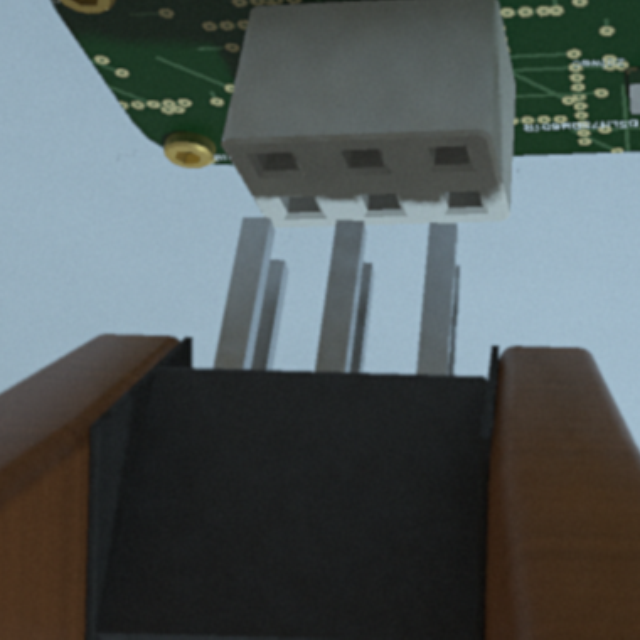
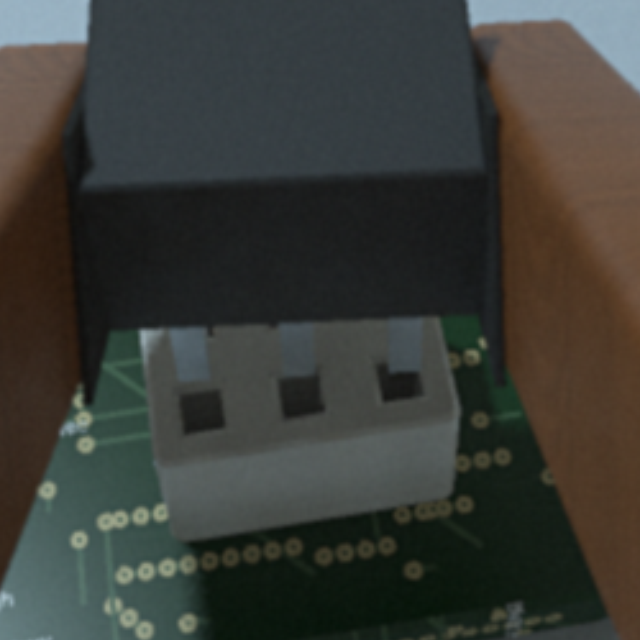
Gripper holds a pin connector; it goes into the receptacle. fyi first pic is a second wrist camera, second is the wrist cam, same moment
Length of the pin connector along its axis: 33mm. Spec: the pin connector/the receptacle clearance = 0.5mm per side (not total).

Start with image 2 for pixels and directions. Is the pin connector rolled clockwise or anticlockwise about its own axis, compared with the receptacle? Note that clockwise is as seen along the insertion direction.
clockwise

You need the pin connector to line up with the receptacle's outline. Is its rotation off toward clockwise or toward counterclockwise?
It's off toward clockwise.

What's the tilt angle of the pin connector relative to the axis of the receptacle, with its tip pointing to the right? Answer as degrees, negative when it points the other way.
0.0

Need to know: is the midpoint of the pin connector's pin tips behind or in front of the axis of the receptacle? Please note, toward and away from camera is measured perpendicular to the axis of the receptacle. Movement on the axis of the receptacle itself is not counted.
in front

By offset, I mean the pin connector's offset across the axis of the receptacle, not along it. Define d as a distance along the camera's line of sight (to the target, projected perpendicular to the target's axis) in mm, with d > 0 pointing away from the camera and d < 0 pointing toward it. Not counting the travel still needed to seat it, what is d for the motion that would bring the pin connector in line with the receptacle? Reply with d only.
1
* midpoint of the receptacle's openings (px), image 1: [371, 184]
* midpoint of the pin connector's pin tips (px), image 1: [356, 248]
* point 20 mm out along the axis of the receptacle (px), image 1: [345, 395]
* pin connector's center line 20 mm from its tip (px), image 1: [326, 478]
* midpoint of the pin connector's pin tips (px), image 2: [297, 313]
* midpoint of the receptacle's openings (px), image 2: [293, 347]
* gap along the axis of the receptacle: 7 mm
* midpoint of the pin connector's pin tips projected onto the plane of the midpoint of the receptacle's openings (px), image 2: [300, 354]
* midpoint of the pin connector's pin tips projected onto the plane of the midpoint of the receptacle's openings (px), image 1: [364, 181]
